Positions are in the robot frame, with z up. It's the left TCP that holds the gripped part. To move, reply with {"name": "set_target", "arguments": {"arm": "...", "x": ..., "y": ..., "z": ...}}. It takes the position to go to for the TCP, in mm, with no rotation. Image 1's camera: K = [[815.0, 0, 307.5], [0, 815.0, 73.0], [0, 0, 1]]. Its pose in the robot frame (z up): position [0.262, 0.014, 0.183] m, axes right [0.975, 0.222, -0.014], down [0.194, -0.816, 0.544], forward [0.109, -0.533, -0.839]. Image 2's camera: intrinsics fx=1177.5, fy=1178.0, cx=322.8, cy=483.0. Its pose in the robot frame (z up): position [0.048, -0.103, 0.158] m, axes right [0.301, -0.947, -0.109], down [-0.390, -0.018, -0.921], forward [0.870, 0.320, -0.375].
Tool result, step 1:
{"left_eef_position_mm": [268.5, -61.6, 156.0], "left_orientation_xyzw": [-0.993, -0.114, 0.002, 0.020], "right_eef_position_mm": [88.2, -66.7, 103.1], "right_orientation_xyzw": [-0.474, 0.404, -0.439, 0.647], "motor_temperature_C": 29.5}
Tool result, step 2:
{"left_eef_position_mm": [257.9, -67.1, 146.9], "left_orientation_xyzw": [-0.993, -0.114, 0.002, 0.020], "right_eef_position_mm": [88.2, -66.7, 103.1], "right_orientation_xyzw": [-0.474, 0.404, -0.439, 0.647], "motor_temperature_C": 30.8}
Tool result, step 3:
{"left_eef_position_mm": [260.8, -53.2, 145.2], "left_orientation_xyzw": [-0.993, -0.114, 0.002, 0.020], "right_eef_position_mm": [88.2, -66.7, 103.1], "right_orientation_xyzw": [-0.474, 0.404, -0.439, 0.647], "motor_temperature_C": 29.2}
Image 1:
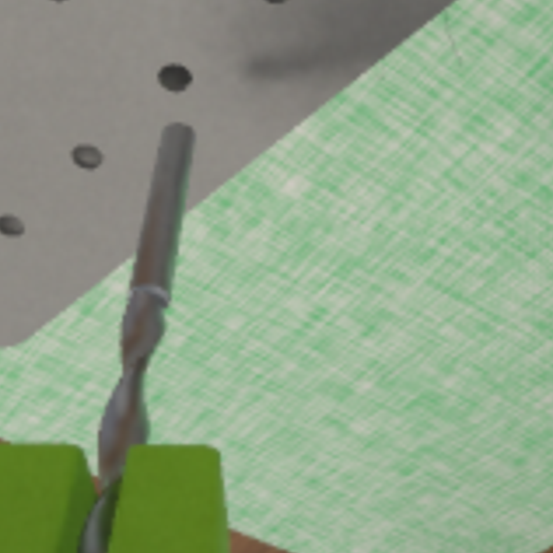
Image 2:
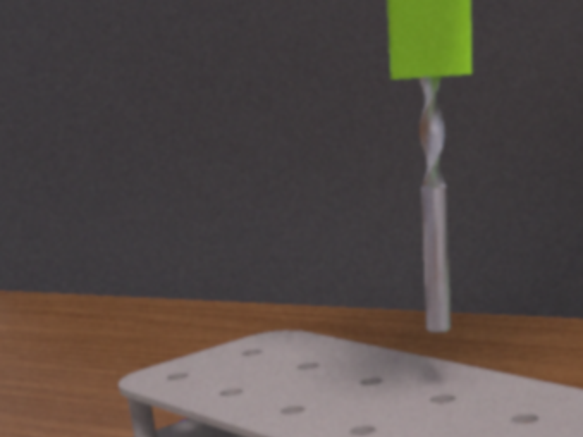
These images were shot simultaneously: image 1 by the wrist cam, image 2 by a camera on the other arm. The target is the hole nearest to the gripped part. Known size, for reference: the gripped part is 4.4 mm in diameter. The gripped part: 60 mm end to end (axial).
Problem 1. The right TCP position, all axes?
[88.2, -66.7, 103.1]
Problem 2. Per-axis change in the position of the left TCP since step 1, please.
[-7.7, 8.4, -10.8]
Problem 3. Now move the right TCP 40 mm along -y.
{"name": "set_target", "arguments": {"arm": "right", "x": 88.2, "y": -106.7, "z": 103.1}}
